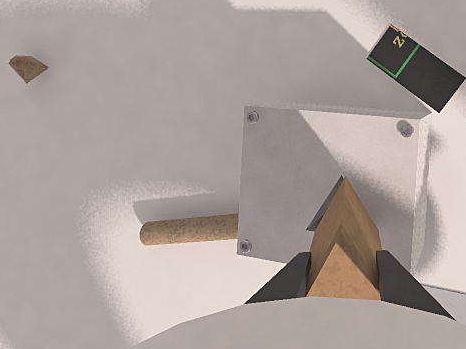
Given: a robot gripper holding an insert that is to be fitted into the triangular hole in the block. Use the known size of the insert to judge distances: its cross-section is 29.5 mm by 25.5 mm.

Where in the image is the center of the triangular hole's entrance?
(339,215)

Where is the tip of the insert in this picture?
(346,211)

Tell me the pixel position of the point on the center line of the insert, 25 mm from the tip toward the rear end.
(345,229)

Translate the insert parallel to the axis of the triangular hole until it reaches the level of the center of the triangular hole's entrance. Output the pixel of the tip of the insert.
(349,208)

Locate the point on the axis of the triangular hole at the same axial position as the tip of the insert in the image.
(336,218)

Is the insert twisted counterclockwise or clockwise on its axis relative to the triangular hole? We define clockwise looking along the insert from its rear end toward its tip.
Counterclockwise

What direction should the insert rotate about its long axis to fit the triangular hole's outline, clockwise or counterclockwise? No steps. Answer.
Clockwise

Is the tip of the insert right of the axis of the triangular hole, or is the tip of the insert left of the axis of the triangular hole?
Right

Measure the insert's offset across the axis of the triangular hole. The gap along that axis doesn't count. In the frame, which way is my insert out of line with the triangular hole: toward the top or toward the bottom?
top

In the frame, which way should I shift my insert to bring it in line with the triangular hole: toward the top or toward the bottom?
bottom

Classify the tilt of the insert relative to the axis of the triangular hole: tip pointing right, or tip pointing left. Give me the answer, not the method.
Left

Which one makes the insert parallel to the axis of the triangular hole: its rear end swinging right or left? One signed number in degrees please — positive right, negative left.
-16.4
